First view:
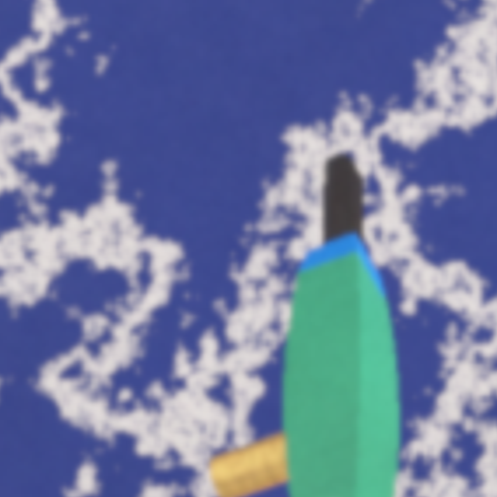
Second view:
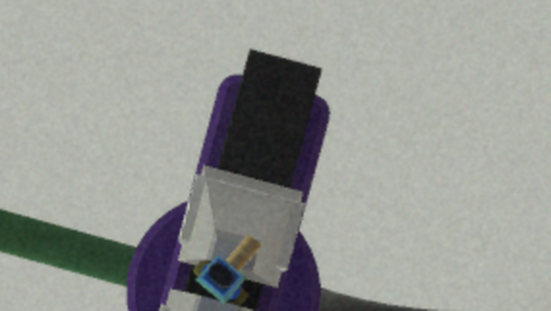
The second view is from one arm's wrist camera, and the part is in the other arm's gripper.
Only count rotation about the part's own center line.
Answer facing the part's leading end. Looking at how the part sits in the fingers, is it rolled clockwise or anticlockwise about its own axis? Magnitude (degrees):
clockwise, 25 deg
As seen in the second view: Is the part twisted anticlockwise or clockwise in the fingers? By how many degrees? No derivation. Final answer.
clockwise, 25 deg
